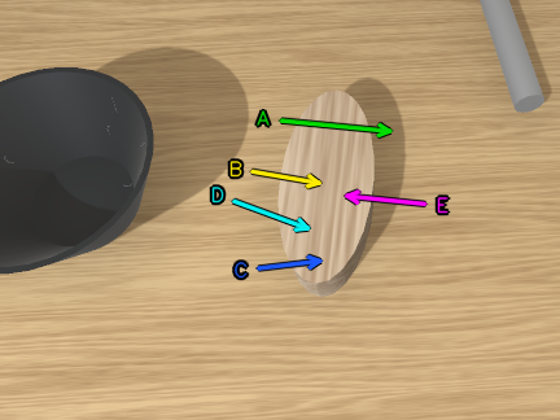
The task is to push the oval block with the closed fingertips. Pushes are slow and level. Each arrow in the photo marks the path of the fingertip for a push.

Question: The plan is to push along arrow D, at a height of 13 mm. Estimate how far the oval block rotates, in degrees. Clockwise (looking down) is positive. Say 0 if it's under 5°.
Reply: -26
